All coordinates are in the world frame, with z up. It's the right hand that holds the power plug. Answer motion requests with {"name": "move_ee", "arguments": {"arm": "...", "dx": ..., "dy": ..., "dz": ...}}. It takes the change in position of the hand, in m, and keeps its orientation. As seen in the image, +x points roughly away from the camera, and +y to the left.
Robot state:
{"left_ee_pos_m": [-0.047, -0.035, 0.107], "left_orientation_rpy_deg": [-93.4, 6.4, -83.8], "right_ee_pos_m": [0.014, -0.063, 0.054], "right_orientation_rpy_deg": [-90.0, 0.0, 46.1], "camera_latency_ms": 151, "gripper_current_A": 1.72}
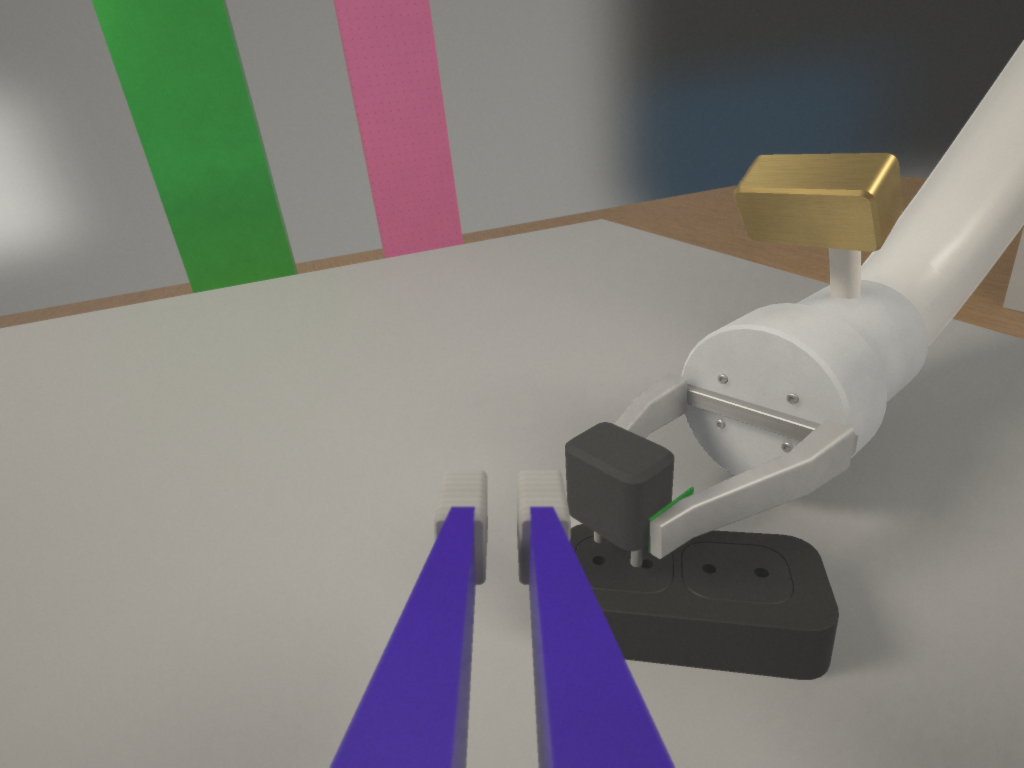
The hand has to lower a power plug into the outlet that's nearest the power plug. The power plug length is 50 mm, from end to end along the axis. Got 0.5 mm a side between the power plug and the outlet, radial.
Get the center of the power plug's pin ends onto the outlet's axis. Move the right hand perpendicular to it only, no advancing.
{"name": "move_ee", "arguments": {"arm": "right", "dx": 0.001, "dy": -0.002, "dz": 0.000}}
